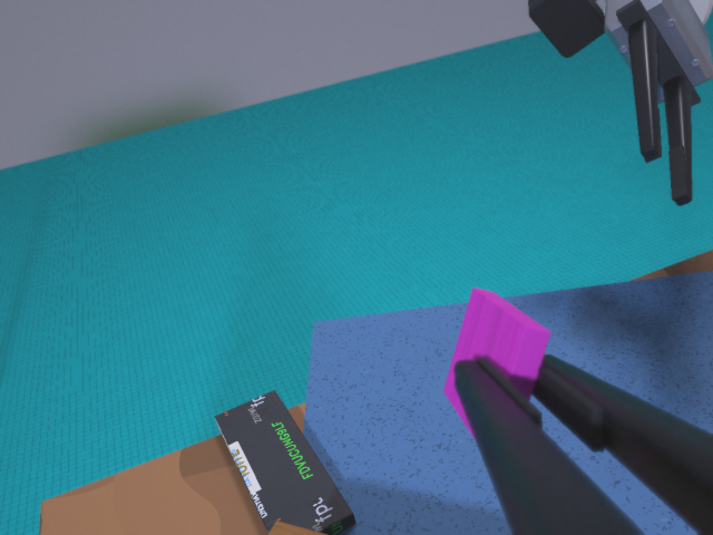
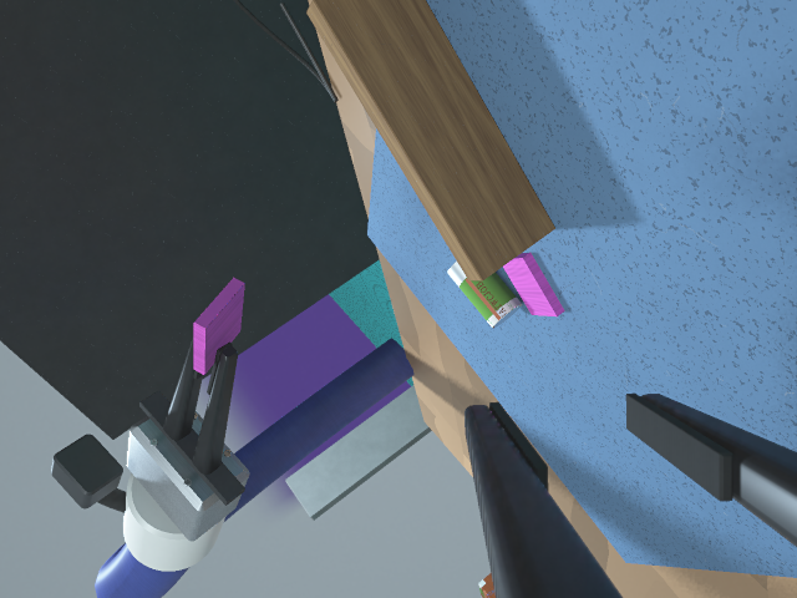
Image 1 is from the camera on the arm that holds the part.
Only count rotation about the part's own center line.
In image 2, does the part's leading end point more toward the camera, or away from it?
Toward
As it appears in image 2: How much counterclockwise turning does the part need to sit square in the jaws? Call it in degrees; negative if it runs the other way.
-17
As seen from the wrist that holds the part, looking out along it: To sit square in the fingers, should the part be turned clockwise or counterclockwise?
Counterclockwise
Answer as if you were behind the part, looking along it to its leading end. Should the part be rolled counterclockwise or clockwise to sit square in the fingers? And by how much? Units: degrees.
17 degrees counterclockwise
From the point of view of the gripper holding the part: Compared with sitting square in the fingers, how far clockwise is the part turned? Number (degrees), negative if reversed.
17
